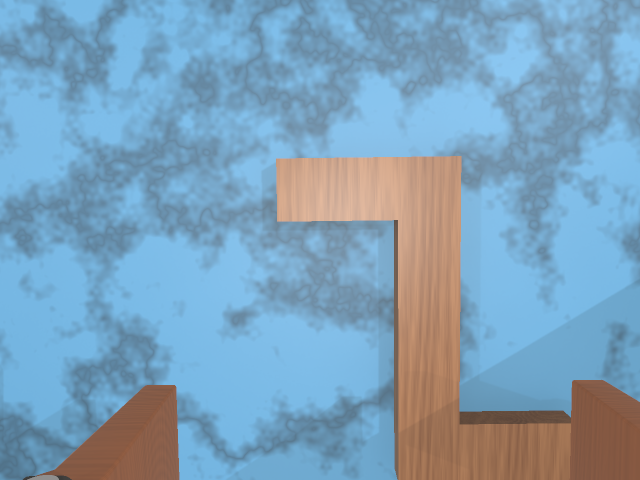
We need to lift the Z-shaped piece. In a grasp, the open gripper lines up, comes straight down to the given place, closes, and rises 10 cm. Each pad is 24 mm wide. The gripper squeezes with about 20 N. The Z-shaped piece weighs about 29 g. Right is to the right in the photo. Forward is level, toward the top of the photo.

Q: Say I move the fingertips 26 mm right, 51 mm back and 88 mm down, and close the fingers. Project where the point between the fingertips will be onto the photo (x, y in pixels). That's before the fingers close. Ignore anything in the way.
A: (424, 472)

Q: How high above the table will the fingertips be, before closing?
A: 3 mm

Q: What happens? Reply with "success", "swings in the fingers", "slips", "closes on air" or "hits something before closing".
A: hits something before closing

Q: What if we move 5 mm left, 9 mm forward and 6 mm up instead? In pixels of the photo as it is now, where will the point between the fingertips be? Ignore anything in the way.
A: (349, 406)

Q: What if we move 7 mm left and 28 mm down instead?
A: (334, 391)

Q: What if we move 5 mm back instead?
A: (373, 460)

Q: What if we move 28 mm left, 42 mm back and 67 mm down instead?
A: (270, 476)

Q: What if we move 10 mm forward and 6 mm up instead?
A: (377, 404)

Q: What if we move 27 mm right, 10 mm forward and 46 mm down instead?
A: (454, 334)
